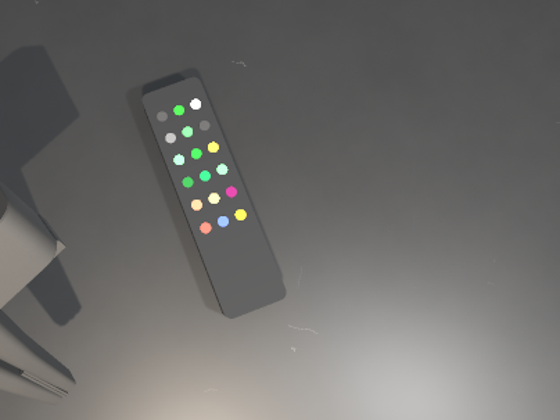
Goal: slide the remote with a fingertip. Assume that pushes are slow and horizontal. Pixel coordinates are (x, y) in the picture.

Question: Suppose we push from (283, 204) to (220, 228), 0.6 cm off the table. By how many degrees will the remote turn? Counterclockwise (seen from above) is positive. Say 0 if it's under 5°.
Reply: -24

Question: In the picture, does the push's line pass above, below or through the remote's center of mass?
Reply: Below it

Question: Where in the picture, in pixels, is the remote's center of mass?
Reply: (211, 195)

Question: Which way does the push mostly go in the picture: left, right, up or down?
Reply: left
